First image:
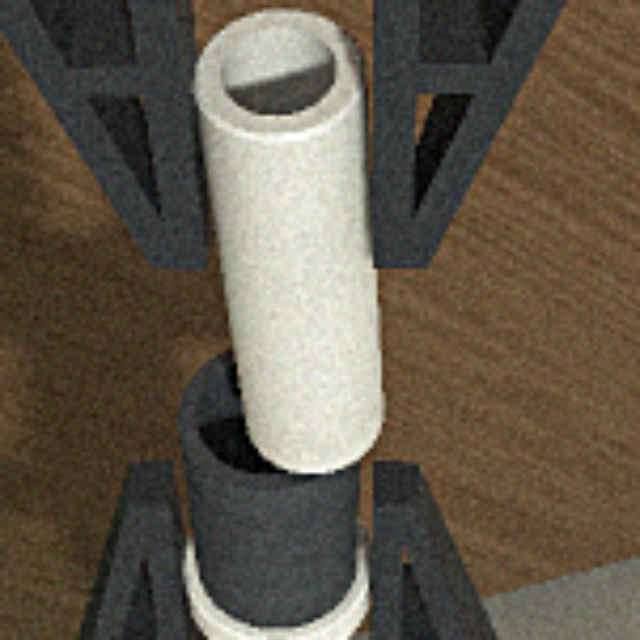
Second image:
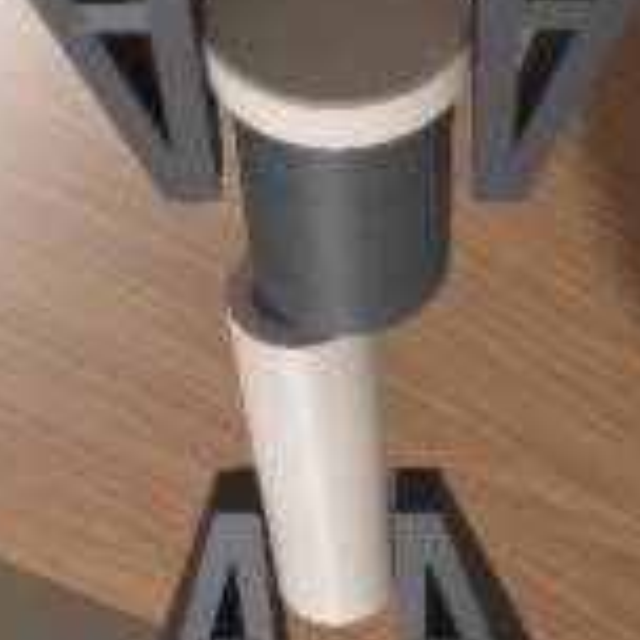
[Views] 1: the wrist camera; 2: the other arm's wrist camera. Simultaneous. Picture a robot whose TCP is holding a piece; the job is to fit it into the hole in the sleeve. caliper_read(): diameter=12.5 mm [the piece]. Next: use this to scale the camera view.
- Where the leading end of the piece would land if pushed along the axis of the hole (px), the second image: (297, 270)
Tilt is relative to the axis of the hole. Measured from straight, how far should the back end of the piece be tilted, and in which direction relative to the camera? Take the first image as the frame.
4°, away from the camera
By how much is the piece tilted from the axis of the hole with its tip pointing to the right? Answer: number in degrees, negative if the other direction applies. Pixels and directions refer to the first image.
2
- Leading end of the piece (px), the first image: (314, 413)
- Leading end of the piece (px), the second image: (299, 289)
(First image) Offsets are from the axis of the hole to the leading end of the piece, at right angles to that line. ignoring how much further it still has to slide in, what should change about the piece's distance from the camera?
make it farther
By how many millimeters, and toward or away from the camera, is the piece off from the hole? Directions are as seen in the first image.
2.1 mm toward the camera.
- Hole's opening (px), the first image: (268, 413)
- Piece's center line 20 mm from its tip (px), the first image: (301, 288)
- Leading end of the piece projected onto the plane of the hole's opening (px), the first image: (314, 430)
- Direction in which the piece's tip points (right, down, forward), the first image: [0.04, 0.42, 0.91]
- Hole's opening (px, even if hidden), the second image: (350, 251)
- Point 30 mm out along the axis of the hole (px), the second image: (359, 432)
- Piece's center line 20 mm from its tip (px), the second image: (317, 422)
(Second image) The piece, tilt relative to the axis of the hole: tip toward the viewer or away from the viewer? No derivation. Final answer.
Away
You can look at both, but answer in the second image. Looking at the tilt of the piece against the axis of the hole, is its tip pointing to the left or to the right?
Left
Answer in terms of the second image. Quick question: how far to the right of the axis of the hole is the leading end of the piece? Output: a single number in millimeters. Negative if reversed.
-4.5
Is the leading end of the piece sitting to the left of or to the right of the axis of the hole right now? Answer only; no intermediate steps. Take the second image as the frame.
Left
